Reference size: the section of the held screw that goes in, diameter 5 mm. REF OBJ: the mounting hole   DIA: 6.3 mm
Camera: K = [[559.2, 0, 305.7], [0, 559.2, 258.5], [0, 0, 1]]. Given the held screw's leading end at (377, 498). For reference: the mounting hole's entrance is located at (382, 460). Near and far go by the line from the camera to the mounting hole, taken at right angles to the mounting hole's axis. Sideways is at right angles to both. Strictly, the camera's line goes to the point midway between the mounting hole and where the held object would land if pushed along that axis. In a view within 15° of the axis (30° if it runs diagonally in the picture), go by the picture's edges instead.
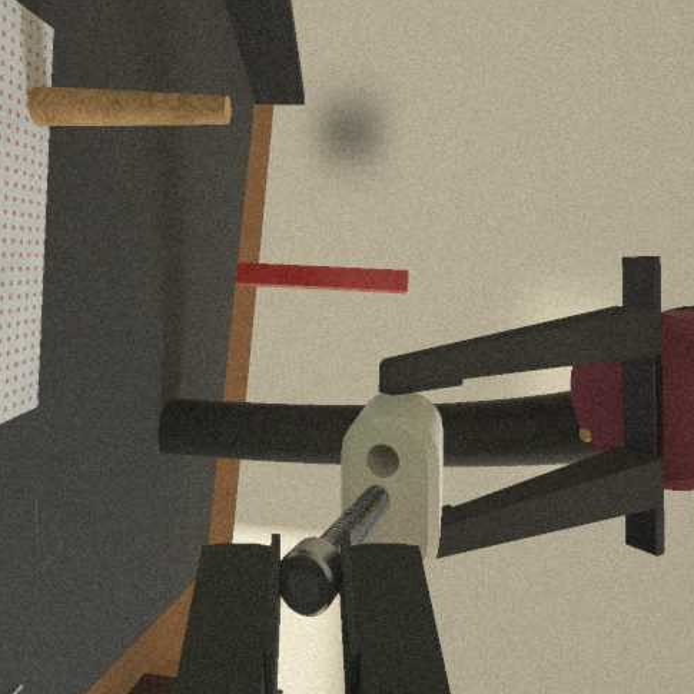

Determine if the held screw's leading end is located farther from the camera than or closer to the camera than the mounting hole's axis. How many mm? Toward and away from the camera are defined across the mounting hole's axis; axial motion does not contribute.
4 mm farther

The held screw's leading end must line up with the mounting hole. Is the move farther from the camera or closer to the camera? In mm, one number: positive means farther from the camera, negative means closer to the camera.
-4

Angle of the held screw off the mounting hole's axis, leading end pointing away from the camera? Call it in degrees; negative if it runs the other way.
+1

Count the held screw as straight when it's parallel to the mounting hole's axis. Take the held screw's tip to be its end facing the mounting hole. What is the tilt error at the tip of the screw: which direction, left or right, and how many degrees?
Right, 8°

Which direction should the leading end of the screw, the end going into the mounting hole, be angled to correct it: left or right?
left

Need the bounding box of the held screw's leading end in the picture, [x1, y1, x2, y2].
[364, 484, 391, 512]

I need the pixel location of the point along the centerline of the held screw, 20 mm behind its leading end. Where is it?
(342, 538)

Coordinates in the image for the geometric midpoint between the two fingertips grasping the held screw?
(310, 561)

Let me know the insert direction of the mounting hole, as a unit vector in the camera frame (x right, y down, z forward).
[0.26, 0.04, 0.96]

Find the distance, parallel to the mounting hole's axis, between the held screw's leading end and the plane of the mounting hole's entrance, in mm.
7 mm

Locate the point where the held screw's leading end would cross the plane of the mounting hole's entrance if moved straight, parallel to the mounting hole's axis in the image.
(382, 484)

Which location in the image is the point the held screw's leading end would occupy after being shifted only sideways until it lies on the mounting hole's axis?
(377, 472)

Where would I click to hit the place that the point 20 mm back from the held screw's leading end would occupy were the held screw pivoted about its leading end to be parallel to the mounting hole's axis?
(358, 550)
